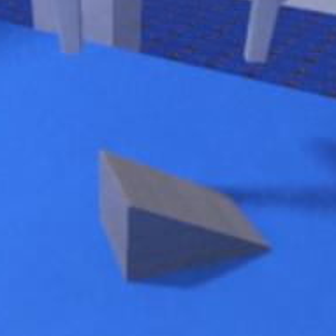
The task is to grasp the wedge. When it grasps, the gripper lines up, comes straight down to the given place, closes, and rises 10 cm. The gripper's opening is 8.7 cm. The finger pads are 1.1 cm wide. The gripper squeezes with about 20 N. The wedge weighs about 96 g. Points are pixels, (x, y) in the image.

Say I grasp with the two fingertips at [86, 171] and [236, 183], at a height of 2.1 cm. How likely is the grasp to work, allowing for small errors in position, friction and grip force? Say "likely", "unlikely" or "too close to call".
unlikely
